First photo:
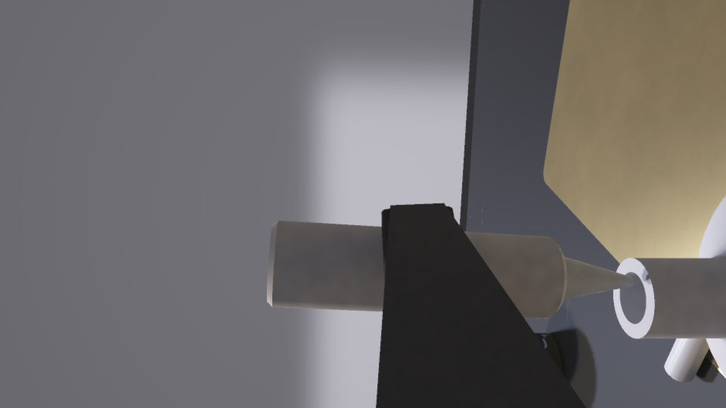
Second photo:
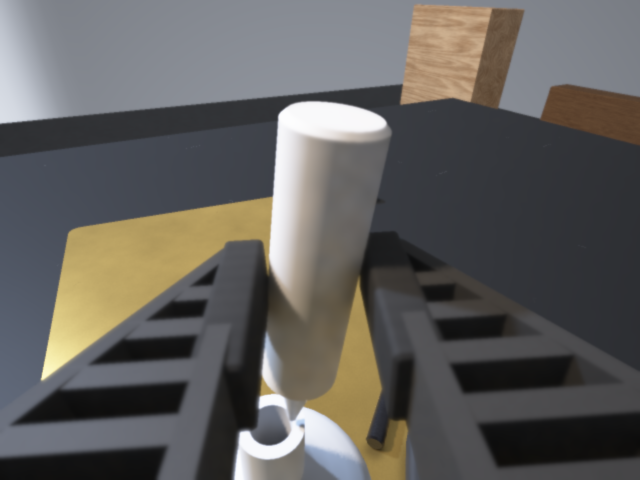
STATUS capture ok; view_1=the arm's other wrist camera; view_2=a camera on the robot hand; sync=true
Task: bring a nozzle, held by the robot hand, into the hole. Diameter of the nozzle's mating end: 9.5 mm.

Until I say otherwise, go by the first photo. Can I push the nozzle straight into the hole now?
No. Tilt the nozzle's back end 3° down in the image and 5° farther from the camera, pivoting on its tip. Shift the nozzle 3 mm down in the image and 4 mm farther from the camera. Then guide it straight in.
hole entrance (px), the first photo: (632, 297)
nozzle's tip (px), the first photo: (631, 281)
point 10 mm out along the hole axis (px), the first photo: (584, 297)
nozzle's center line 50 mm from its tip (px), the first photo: (381, 268)
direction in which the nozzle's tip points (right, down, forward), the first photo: [0.99, 0.06, 0.12]
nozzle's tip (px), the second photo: (292, 417)
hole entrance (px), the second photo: (271, 424)
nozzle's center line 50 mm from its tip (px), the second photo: (318, 240)
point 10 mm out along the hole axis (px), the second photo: (269, 397)
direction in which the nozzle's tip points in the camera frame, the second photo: [-0.12, 0.84, 0.53]
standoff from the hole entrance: 2 mm
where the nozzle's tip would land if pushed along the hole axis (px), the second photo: (292, 422)
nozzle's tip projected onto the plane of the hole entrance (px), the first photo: (641, 281)
